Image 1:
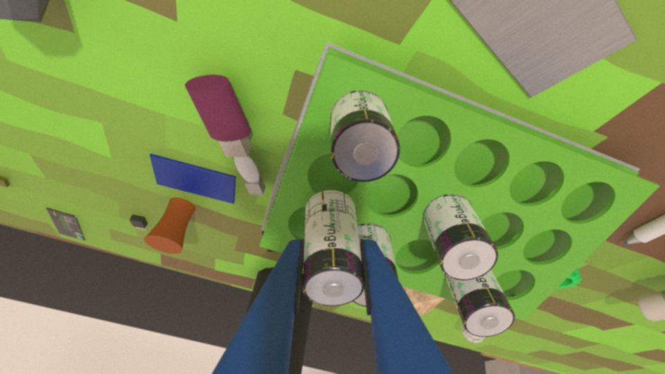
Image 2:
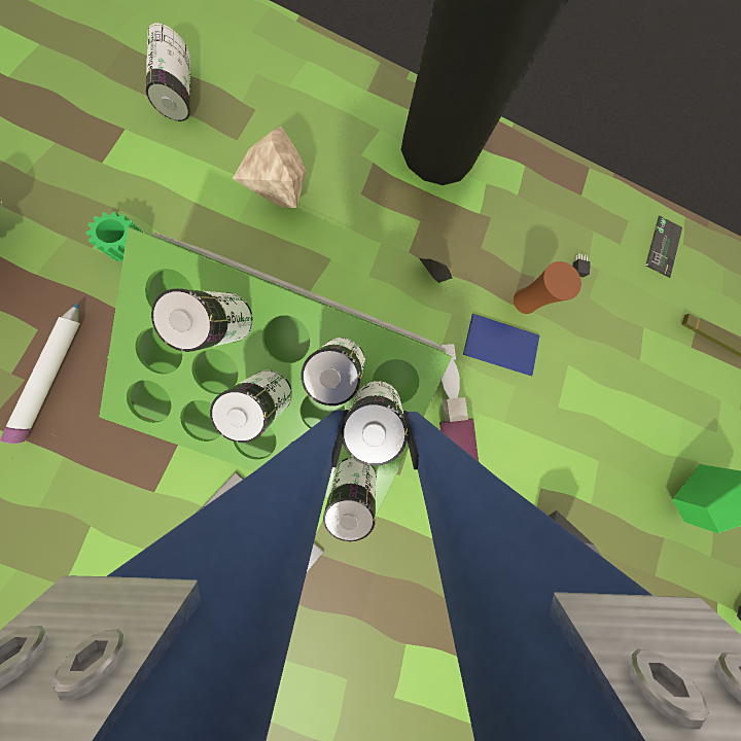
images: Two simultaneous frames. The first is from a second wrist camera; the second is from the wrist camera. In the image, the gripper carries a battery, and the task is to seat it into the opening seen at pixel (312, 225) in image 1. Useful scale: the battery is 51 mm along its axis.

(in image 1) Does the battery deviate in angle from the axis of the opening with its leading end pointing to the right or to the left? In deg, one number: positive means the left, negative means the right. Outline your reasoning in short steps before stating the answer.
Leading end at (330, 209)
50 mm back along its center line: (333, 288)
If it were straight, that would be at (329, 279)
The difference has a component of 4.6 px to the right
At about 2.42 px/mm, that's 4.6 / 2.42 = 1.9 mm
Its rear end leans asin(1.9 / 50) = 2° that way, so its leading end points to the left
So: 2

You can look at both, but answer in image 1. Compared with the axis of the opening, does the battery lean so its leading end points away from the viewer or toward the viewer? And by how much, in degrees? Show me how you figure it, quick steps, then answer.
If it were straight, the battery would be seen about 35° from end-on
It's seen about 42° from end-on
Its rear end leans 42 - 35 = 7° away from the viewer, so its leading end points toward the viewer
So: toward, 7°

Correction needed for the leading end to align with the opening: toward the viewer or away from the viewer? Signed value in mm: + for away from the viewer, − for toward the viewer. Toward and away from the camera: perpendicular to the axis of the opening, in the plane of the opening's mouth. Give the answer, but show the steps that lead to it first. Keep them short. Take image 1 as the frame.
Image 1: leading end at (330, 209), opening at (312, 225)
Image 2: leading end at (377, 403), opening at (395, 382)
Let g be the gap along the axis, d the offset away from image 1's camera, and s the offset to the right in image 1
s ≈ 9.3 mm
In image 1 it looks -9.4 mm out along the axis: 0.61 g + 0.79 d - 0.03 s = -9.4
In image 2 it looks 9.3 mm out along the axis: 0.29 g - 0.91 d - 0.3 s = 9.3
Solving: g = 1.6 mm, d = -12.8 mm
So: 12.8

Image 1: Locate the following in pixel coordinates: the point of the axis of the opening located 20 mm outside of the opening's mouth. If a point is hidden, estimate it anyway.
(310, 250)

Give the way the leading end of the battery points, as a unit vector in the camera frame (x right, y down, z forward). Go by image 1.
[-0.03, -0.62, 0.79]

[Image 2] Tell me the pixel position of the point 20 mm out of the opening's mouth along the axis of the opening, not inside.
(398, 393)

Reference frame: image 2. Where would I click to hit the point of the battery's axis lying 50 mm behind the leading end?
(374, 434)

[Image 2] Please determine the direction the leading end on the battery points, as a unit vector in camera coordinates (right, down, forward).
[0.06, -0.12, 0.99]

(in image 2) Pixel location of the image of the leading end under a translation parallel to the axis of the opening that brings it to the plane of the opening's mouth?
(377, 402)

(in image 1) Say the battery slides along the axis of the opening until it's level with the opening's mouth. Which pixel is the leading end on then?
(330, 207)
